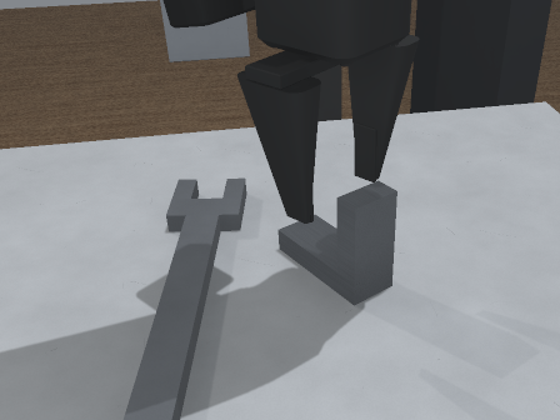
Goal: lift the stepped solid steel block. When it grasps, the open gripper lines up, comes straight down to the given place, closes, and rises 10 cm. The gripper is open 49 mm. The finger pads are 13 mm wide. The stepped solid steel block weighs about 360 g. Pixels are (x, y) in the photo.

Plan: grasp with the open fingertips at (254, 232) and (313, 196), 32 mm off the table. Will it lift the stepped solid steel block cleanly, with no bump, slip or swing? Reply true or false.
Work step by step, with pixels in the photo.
Way in: clear.
Between the pads: nothing. They close 18 mm short of it.
Answer: false
